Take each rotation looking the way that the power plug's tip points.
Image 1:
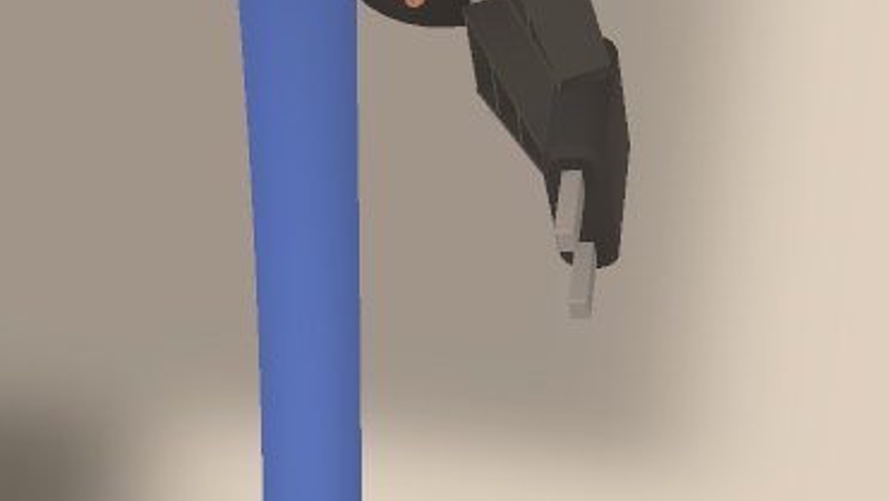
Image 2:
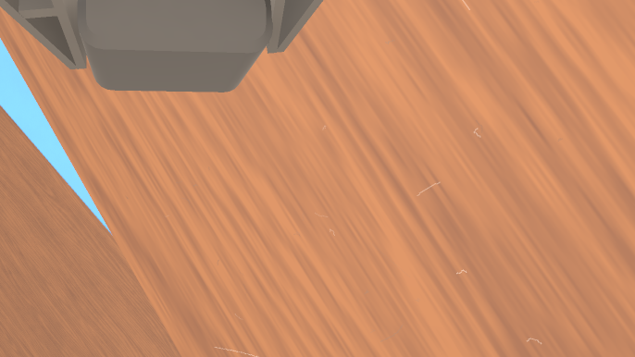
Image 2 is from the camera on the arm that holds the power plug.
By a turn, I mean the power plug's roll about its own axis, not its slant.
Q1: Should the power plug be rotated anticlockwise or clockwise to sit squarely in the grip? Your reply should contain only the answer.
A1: Anticlockwise
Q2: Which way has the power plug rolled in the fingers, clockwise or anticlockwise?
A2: Clockwise
